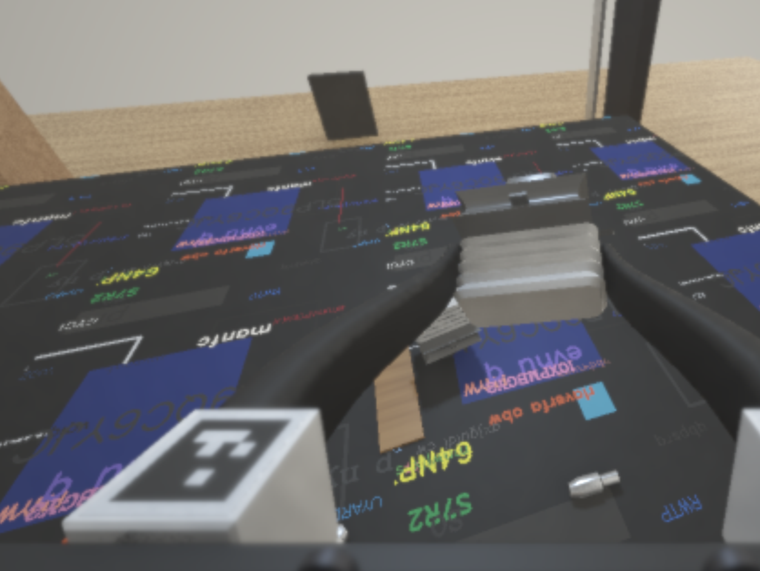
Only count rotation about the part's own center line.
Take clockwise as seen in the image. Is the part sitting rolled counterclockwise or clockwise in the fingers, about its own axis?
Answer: counterclockwise
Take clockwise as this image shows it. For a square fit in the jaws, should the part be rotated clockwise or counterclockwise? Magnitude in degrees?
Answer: 11° clockwise
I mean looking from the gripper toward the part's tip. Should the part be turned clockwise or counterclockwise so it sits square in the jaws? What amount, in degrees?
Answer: 11° clockwise
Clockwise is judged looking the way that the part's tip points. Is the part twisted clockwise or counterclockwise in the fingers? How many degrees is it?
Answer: 11° counterclockwise
